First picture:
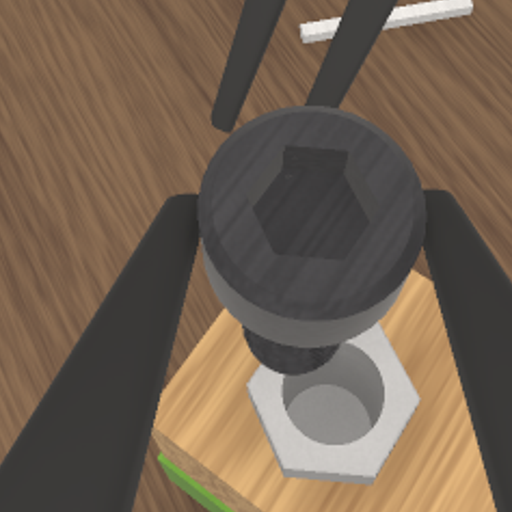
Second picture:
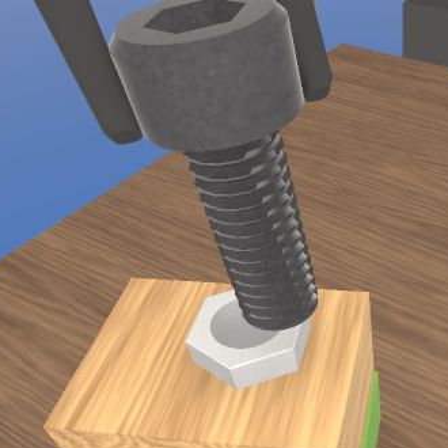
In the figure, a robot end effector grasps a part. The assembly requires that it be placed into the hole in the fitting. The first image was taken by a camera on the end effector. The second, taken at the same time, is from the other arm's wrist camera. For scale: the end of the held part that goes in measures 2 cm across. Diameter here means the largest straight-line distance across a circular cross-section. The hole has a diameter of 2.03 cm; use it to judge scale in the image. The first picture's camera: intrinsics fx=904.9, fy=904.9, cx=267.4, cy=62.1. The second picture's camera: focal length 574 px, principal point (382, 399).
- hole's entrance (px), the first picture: (333, 391)
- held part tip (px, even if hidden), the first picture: (292, 325)
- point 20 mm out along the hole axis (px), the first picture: (337, 361)
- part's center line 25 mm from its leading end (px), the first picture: (298, 287)
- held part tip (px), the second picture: (281, 306)
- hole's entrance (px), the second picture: (247, 321)
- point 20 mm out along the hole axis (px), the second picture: (229, 262)
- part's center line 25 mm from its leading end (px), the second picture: (255, 219)
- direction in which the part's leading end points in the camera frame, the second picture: [0.09, 0.65, 0.76]
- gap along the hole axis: 10 mm
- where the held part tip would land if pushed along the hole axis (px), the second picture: (287, 334)
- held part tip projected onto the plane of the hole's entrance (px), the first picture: (292, 340)

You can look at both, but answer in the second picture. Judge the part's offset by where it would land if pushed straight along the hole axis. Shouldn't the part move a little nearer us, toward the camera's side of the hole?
No

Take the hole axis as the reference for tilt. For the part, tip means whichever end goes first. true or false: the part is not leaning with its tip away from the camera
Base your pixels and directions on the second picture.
true

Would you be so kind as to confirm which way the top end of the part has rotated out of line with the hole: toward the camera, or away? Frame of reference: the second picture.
Away

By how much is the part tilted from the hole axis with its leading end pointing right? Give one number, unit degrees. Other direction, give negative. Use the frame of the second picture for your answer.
3

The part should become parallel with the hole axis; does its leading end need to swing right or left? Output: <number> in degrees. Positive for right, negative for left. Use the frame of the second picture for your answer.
-3
